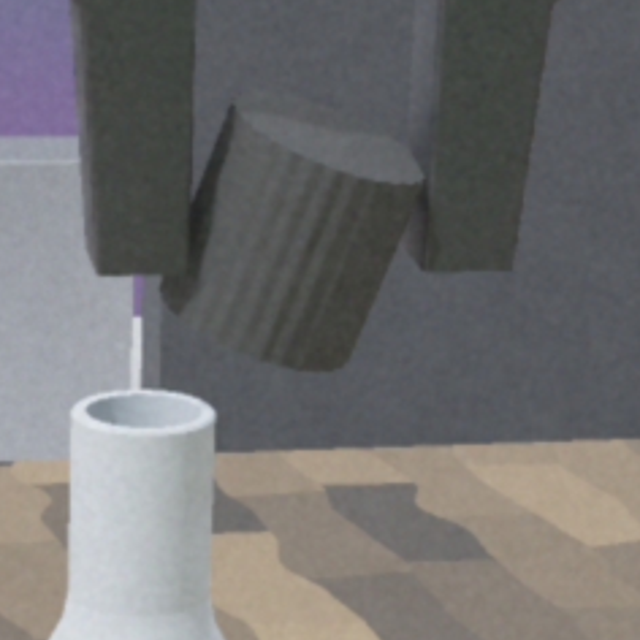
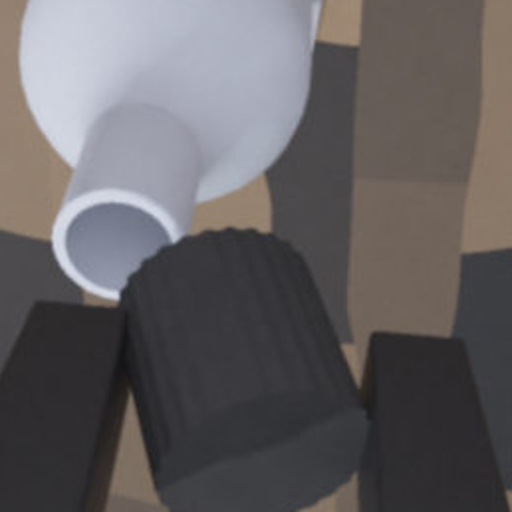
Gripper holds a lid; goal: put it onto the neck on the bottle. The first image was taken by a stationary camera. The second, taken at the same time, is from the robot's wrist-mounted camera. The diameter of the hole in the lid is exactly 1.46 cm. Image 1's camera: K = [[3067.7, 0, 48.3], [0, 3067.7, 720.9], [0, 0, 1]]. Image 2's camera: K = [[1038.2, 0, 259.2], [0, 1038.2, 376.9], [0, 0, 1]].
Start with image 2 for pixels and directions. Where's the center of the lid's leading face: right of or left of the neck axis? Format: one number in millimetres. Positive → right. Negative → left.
10.2
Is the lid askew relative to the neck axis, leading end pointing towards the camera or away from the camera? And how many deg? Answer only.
5° towards
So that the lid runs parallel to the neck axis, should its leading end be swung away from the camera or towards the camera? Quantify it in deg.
5° away
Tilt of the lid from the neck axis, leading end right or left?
Left
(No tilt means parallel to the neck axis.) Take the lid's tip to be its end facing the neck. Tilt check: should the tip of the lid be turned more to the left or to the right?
right
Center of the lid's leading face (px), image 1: [253, 322]
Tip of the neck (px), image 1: [143, 410]
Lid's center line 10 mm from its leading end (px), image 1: [292, 227]
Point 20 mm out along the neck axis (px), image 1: [148, 203]
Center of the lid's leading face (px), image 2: [214, 303]
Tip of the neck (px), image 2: [119, 248]
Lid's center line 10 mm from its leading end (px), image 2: [239, 381]
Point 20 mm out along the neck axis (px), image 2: [85, 380]
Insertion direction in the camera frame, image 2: [0.05, -0.67, 0.74]
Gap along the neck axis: 8.3 mm
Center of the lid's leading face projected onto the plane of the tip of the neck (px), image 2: [221, 253]
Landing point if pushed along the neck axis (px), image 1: [250, 407]
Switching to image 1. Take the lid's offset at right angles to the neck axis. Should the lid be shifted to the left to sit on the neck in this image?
Yes
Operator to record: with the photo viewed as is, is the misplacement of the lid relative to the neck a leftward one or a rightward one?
Rightward
